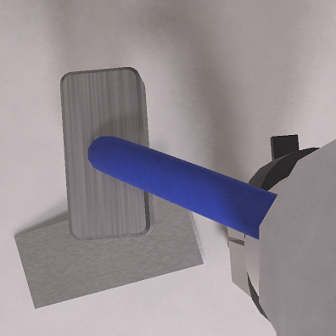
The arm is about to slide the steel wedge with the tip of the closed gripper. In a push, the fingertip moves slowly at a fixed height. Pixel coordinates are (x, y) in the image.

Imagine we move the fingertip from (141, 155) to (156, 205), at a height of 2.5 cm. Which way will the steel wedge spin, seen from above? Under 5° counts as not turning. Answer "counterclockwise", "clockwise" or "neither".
clockwise
